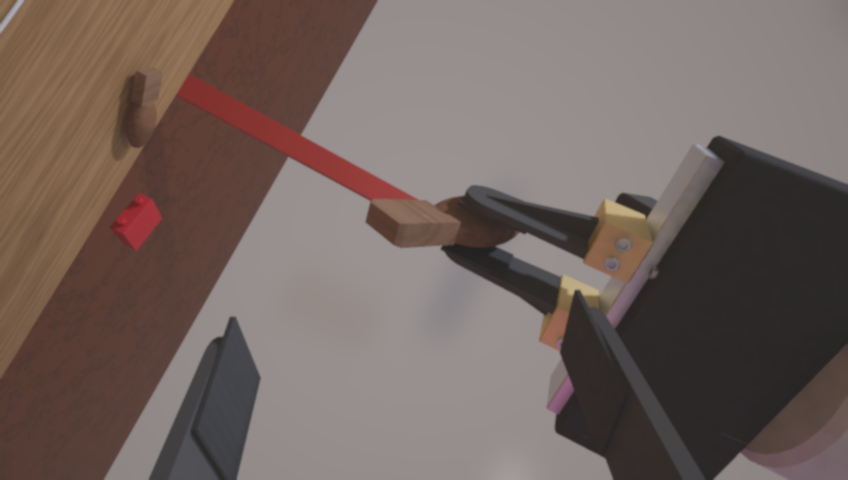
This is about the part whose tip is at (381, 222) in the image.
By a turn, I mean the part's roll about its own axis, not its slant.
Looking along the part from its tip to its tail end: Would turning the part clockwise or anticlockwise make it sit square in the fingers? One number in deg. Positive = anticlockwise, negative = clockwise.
-6
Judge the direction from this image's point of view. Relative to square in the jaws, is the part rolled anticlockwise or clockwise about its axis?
Anticlockwise
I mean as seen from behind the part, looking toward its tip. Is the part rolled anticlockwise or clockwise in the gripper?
Clockwise
